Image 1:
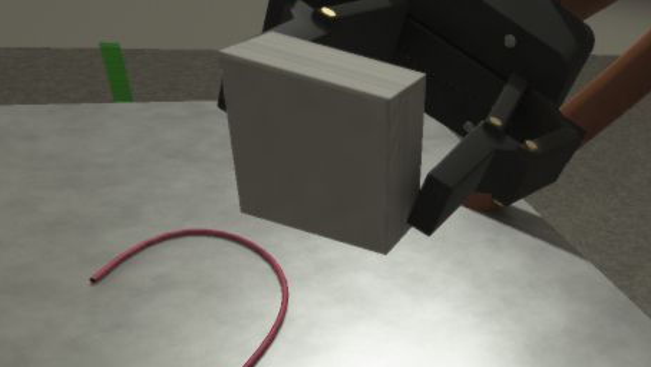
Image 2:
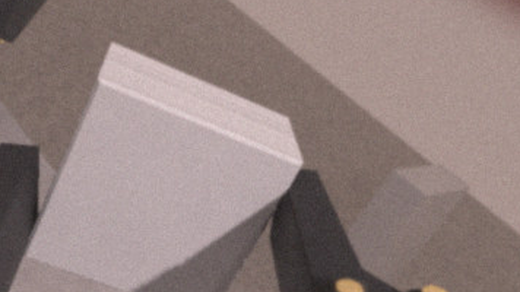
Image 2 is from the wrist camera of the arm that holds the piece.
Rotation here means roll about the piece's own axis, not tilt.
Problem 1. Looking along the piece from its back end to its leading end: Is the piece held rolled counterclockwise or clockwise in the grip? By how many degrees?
Clockwise, 19°

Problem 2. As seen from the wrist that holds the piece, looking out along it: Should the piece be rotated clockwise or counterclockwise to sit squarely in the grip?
Counterclockwise

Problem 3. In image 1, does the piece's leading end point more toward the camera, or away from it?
Toward
